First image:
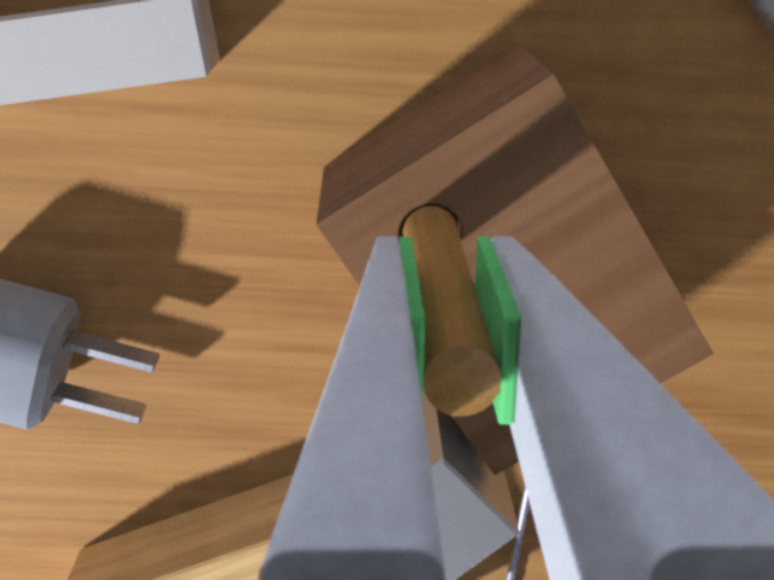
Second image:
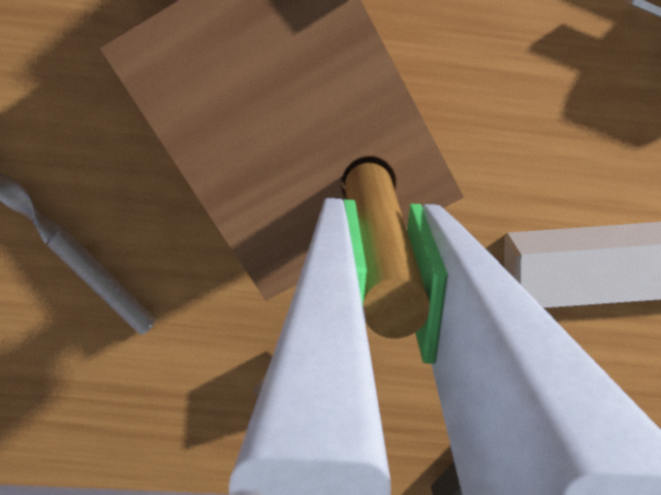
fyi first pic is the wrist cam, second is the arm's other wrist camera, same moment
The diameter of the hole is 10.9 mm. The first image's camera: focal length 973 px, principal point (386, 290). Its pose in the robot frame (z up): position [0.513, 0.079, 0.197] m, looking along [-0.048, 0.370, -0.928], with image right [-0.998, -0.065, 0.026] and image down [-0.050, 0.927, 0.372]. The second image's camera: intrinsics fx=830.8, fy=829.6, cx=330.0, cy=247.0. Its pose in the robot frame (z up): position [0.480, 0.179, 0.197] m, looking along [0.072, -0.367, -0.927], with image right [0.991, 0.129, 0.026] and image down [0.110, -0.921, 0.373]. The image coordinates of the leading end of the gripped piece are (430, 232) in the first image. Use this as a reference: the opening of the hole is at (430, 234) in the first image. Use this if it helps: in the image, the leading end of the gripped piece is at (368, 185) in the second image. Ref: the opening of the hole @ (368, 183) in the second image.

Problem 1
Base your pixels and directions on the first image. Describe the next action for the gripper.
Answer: It's lined up and straight, so slide it straight in.
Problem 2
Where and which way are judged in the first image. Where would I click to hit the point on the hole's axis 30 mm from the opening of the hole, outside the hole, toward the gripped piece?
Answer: (444, 301)
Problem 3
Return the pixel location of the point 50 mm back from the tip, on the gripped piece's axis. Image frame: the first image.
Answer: (457, 359)
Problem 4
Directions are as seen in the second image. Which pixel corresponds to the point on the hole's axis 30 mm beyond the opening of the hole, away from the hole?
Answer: (380, 237)
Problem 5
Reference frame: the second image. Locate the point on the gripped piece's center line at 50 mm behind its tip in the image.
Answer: (392, 290)
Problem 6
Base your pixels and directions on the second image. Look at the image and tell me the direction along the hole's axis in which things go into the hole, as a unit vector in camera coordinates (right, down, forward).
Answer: [-0.03, -0.37, 0.93]
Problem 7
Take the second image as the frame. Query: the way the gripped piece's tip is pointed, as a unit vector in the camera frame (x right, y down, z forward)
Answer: [-0.03, -0.37, 0.93]
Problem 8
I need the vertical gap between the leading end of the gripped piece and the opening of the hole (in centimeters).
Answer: 0.0 cm
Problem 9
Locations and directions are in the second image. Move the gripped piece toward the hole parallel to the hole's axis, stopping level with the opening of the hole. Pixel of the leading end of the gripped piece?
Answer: (368, 185)
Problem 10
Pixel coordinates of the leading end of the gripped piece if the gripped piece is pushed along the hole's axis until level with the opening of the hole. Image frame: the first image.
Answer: (430, 231)
